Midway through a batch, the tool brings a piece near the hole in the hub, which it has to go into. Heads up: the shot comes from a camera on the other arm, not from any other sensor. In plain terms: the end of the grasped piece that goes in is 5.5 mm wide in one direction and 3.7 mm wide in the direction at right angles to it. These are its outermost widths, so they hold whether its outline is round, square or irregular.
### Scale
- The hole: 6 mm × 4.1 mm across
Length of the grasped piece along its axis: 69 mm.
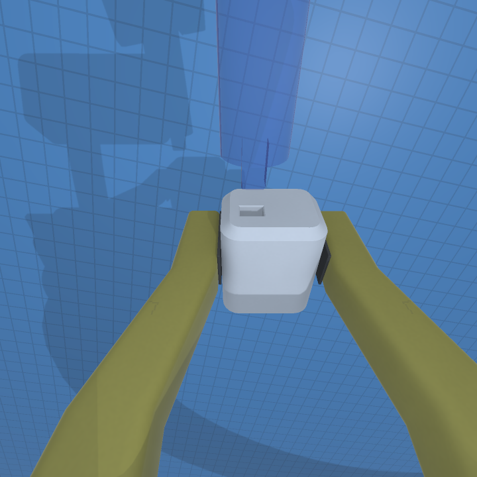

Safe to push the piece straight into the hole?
Yes. It's lined up and straight, so guide it straight in.

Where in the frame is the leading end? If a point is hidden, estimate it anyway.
(252, 186)

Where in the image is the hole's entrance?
(251, 210)

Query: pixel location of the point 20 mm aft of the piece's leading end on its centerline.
(257, 92)

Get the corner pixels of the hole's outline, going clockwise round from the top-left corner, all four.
(239, 206), (262, 206), (264, 215), (240, 215)

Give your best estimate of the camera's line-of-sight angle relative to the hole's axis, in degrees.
55

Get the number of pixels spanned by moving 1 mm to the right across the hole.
4.0

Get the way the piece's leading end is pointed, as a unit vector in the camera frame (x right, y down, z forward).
[-0.01, 0.75, 0.66]

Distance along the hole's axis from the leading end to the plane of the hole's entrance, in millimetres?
7 mm

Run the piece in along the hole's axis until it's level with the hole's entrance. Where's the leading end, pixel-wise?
(251, 210)

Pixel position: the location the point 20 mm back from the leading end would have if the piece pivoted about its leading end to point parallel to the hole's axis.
(257, 92)
